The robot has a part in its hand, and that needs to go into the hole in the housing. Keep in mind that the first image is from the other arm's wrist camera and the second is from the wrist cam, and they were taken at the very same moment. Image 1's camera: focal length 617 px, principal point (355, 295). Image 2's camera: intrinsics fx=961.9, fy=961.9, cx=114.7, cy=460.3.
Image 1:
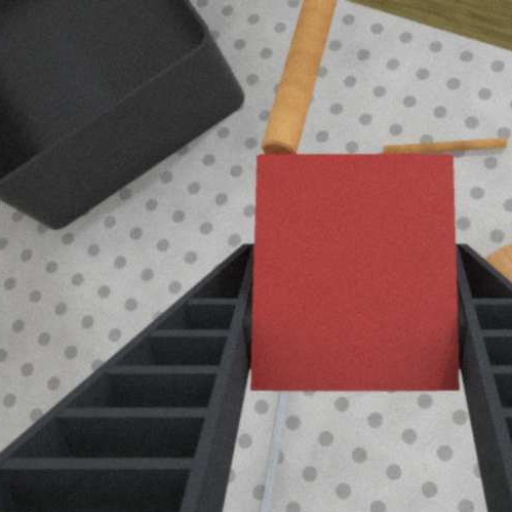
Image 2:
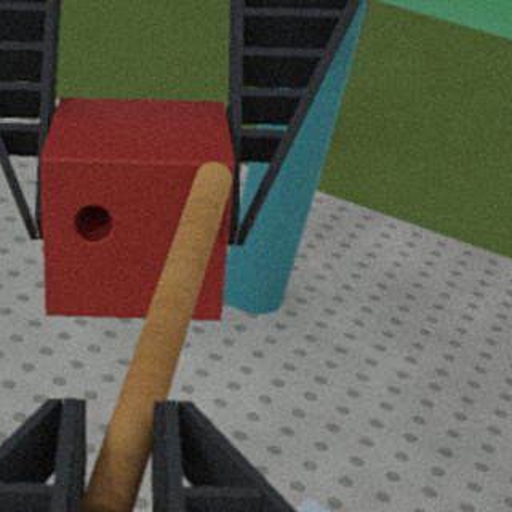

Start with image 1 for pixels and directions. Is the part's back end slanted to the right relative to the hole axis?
yes
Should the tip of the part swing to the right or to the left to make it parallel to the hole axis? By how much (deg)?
11 deg right
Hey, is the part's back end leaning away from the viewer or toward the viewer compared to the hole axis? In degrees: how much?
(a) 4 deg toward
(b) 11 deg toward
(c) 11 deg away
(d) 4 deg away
c
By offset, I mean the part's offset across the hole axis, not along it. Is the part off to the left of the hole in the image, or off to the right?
It's off to the left.
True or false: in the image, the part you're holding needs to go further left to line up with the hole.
False
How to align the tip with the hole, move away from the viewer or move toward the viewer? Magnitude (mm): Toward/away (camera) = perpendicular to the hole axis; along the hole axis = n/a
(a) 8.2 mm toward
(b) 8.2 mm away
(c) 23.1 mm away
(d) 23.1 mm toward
b
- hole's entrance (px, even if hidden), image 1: (394, 176)
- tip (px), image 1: (278, 153)
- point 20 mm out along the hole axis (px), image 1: (393, 70)
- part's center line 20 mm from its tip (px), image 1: (305, 55)
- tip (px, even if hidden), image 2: (214, 177)
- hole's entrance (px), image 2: (93, 224)
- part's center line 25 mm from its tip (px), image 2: (185, 265)
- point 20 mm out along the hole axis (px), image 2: (85, 274)
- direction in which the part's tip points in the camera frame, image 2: [0.23, -0.70, 0.67]
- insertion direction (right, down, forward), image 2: [0.04, -0.57, 0.82]
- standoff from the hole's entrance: 0.8 mm
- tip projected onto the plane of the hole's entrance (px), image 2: (214, 175)
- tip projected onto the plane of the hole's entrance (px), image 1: (277, 157)
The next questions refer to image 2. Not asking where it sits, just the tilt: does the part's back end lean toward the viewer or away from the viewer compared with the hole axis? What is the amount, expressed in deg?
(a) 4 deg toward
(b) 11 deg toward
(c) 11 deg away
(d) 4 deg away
c
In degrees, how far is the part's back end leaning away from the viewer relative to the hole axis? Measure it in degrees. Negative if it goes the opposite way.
11
